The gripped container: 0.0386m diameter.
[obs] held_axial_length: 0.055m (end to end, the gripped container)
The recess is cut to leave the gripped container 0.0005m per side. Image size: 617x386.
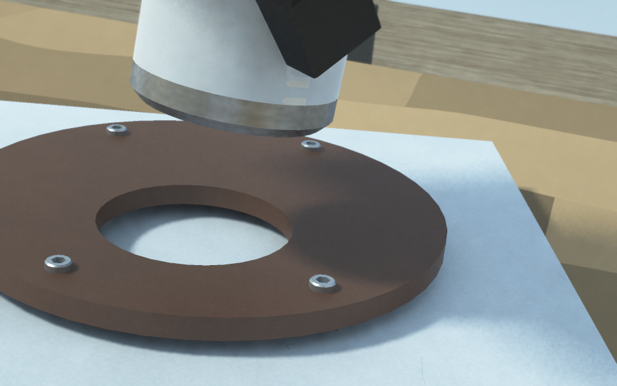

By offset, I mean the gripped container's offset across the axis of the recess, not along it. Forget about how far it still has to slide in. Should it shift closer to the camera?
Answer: No

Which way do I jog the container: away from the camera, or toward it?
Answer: away

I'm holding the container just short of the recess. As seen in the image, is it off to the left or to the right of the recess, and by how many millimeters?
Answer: To the right, 5 mm

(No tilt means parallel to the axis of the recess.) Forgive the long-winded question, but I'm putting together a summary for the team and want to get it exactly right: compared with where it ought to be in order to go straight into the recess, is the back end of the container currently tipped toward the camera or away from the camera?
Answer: Away
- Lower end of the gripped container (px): [230, 108]
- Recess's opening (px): [195, 221]
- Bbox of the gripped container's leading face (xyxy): [138, 82, 320, 137]
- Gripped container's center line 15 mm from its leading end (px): [245, 30]
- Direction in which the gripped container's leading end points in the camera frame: [-0.20, 0.94, 0.29]
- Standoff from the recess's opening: 27 mm
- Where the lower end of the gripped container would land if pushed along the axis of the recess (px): [221, 236]
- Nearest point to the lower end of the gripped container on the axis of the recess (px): [203, 96]
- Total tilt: 7.4°
